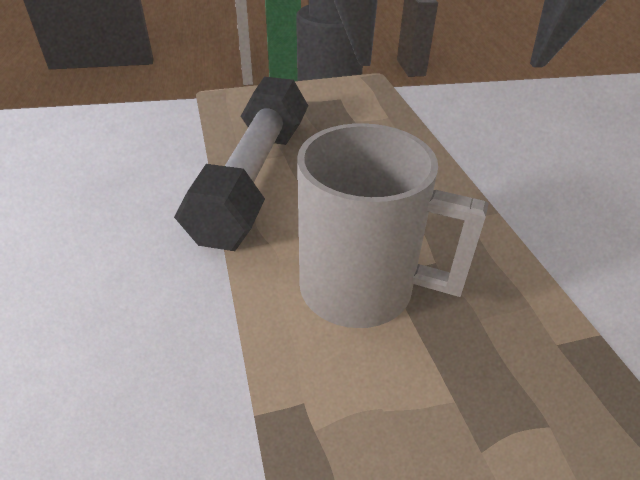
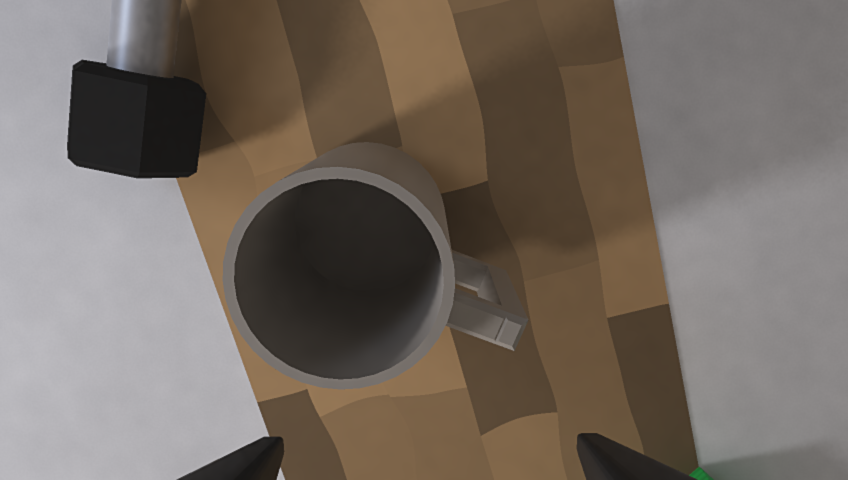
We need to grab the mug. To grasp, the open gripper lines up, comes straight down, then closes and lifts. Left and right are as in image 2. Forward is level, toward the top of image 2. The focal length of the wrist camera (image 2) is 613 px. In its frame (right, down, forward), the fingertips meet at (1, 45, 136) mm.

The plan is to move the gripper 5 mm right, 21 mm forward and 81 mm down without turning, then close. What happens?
It's held firmly, and lifts cleanly.
